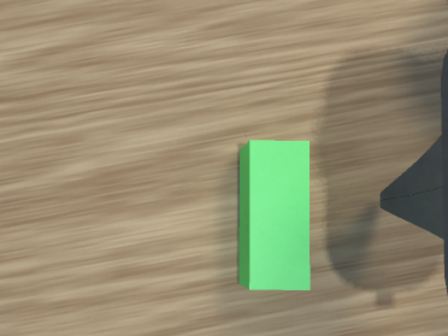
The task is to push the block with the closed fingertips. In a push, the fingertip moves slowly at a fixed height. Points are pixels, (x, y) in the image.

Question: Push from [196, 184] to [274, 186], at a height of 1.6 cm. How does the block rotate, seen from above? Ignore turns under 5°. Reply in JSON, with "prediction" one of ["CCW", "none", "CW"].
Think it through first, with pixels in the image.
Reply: In the image, it goes mostly right.
The center of mass is at [272, 215].
The push's line passes above the center of mass.
Pushing right, above the center of mass, turns it clockwise.
Answer: {"prediction": "CW"}
